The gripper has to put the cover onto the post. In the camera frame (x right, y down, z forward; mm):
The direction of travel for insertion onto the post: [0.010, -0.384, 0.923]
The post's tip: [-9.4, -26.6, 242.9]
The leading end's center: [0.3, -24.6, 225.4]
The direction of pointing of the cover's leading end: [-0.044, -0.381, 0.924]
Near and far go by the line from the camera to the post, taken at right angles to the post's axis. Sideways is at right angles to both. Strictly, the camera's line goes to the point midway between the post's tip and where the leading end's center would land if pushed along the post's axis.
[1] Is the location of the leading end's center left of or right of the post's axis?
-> Right
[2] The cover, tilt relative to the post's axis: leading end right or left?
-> Left
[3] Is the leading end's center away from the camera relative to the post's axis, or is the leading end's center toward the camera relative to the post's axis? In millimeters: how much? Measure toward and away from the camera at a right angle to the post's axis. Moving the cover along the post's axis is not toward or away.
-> 6 mm toward
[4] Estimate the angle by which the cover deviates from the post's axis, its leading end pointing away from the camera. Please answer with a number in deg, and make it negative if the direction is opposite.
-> 0
